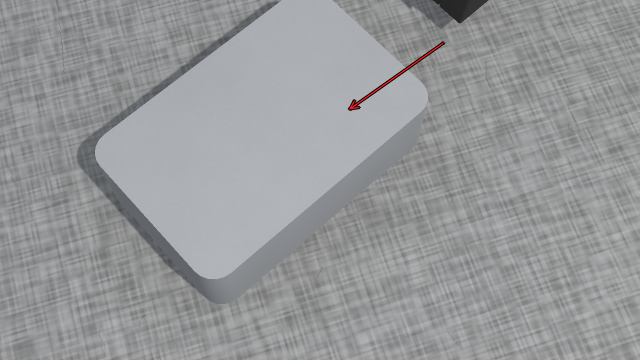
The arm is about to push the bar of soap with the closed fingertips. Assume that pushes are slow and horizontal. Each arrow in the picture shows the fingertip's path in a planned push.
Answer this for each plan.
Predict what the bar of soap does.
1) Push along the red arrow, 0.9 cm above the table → It slides along with almost no turn.
